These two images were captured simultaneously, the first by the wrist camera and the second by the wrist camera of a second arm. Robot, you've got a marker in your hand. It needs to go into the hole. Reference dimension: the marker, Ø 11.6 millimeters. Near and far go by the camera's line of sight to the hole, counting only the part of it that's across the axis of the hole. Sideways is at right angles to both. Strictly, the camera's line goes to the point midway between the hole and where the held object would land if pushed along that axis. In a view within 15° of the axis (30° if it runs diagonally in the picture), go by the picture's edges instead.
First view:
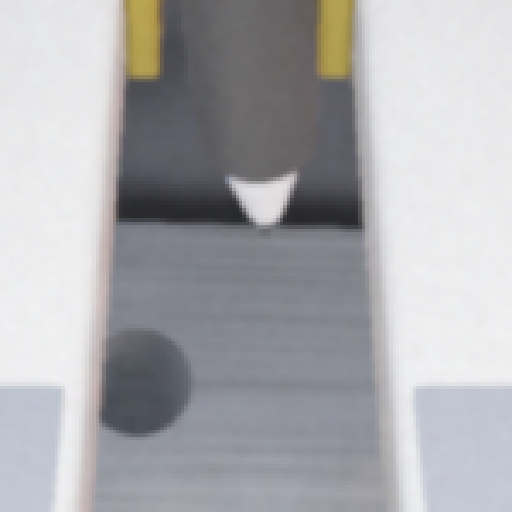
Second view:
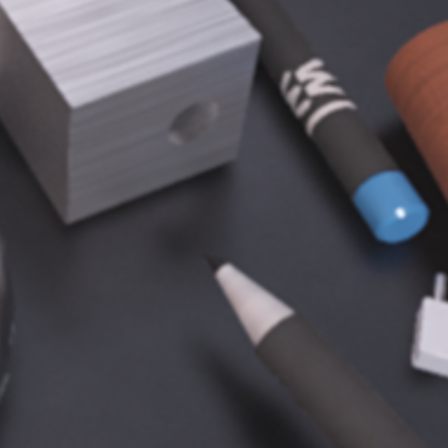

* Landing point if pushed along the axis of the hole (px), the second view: [139, 159]
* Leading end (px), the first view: [266, 231]
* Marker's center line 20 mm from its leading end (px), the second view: [275, 329]
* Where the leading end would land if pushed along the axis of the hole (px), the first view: [250, 336]
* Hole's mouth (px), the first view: [137, 381]
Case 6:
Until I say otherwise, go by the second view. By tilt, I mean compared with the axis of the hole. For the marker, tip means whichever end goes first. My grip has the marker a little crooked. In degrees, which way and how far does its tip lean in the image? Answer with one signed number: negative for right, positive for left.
6°
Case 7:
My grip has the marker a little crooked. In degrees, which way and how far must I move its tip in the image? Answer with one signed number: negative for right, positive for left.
-6°
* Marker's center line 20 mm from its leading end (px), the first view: [258, 134]
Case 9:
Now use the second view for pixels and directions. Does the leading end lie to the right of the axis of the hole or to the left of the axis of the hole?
Left
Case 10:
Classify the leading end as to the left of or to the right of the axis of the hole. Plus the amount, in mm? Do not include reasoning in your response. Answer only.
Left, 14 mm
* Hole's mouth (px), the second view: [193, 122]
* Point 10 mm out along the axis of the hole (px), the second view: [219, 156]
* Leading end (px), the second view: [205, 251]
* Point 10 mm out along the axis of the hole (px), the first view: [140, 343]
